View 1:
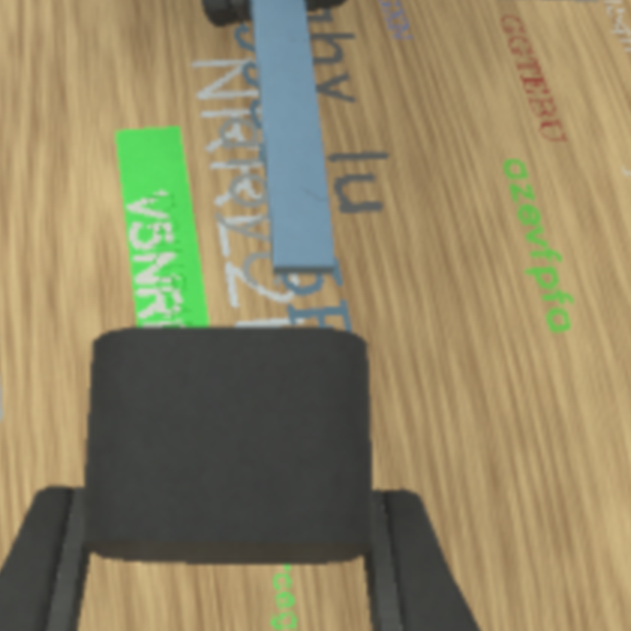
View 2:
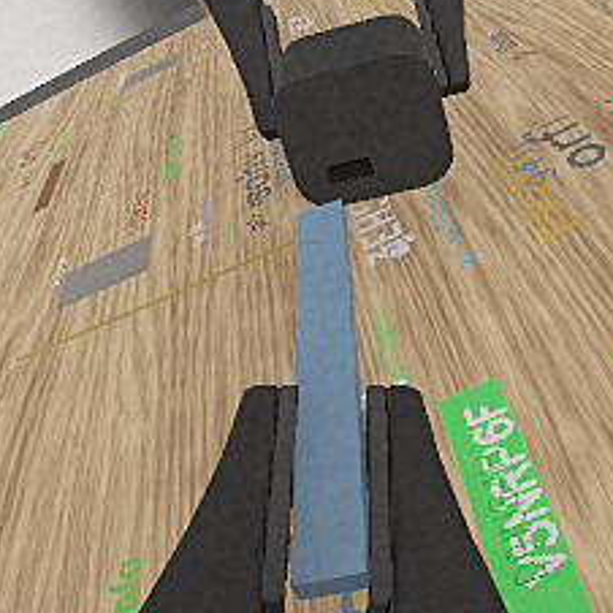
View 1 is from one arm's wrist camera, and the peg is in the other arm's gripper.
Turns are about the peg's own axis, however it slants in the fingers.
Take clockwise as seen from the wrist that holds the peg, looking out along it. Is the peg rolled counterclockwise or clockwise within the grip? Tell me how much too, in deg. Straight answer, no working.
counterclockwise, 19 deg
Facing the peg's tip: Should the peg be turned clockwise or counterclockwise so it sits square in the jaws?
counterclockwise
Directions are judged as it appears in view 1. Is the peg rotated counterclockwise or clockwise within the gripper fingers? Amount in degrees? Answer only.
clockwise, 19 deg
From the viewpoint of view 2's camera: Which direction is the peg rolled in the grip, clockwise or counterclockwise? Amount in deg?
counterclockwise, 19 deg
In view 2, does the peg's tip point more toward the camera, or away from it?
away
